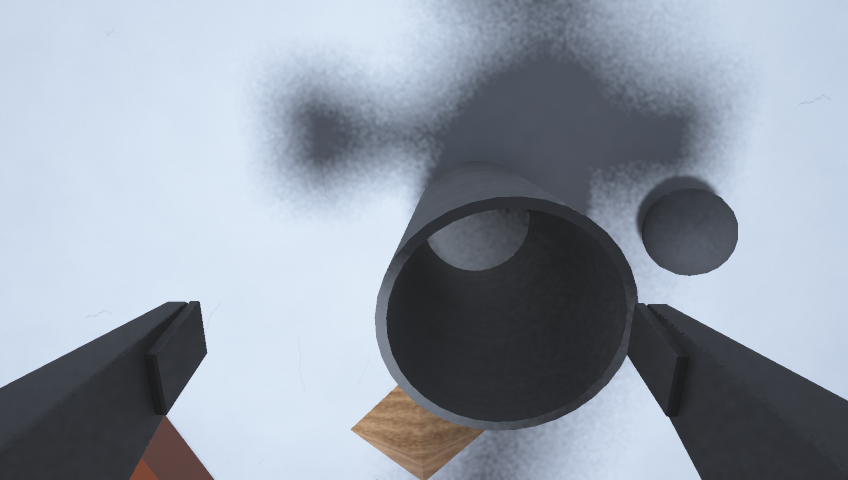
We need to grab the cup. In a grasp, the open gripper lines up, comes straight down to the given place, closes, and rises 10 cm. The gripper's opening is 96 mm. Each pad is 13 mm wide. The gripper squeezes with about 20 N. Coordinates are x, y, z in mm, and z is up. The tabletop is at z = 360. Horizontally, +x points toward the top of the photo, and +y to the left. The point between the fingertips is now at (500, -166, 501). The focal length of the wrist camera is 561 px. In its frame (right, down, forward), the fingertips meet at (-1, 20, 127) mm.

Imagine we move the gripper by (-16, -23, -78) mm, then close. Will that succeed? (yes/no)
yes

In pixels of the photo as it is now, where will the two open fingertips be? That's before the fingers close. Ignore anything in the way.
(351, 258) and (613, 259)

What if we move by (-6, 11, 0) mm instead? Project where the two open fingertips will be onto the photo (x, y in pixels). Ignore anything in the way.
(158, 351) and (577, 353)

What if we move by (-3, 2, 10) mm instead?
(182, 364) and (636, 365)

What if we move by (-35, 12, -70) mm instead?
(254, 315) and (518, 317)

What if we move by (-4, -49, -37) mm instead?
(421, 274) and (751, 275)

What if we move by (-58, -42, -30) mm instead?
(398, 444) and (705, 445)
